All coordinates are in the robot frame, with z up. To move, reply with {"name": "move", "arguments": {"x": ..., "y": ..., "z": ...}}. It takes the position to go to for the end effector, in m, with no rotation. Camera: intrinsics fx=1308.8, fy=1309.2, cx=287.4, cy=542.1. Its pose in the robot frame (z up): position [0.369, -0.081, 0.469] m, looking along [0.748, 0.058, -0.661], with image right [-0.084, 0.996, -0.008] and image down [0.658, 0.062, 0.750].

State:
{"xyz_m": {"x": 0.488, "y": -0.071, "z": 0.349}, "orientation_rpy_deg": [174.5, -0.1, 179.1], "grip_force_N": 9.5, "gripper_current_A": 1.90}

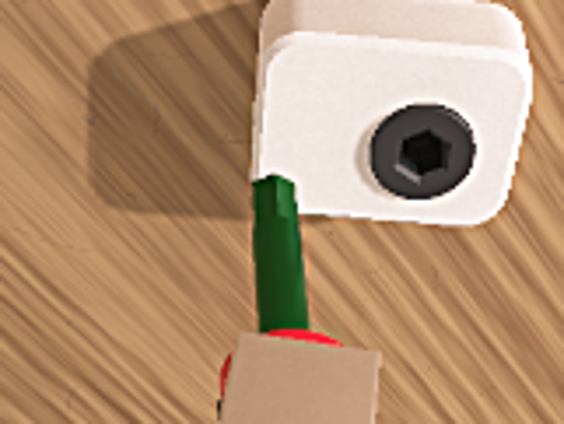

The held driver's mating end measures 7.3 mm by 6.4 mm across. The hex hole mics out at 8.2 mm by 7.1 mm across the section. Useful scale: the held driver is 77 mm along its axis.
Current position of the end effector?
{"x": 0.488, "y": -0.071, "z": 0.349}

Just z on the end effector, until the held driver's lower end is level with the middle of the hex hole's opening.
{"name": "move", "arguments": {"x": 0.488, "y": -0.071, "z": 0.337}}

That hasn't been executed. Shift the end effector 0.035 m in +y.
{"name": "move", "arguments": {"x": 0.488, "y": -0.036, "z": 0.349}}
